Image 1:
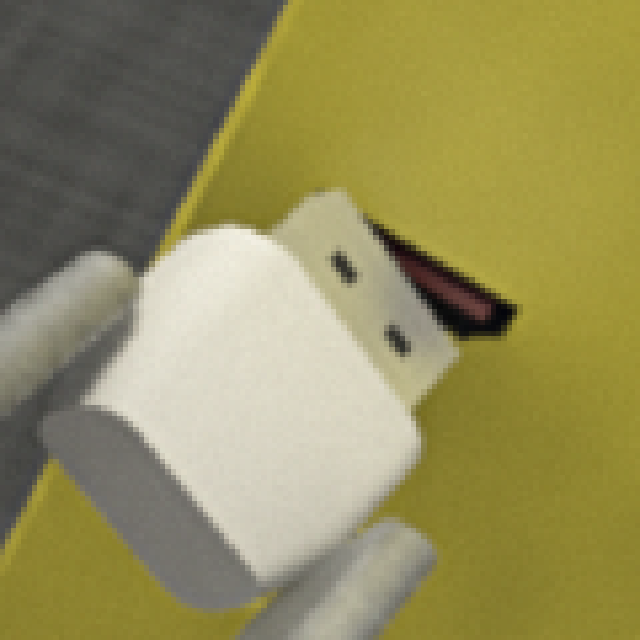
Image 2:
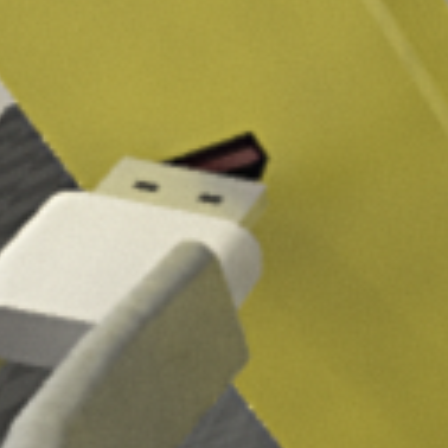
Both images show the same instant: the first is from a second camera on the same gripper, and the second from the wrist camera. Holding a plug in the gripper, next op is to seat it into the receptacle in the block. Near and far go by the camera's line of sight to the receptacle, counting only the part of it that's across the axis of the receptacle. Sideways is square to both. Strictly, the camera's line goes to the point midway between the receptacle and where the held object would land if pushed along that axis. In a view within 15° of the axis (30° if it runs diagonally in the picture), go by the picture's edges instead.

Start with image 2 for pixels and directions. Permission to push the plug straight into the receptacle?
Not yet. Tilt the plug's rear end 5° toward the top of the picture, pivoting on its tip. Twist it 35° counterclockwise, as seen from its rear end. Move the plug 1.7 mm to the near side. Then guide it straight in.
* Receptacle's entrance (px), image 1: (406, 275)
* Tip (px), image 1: (376, 277)
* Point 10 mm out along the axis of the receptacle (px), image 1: (332, 348)
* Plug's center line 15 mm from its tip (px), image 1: (254, 403)
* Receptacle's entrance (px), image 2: (206, 172)
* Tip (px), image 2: (198, 187)
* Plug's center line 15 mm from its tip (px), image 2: (130, 272)
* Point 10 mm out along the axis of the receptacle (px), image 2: (156, 220)
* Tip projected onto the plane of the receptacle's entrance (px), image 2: (200, 184)
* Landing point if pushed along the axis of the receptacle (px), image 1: (380, 273)
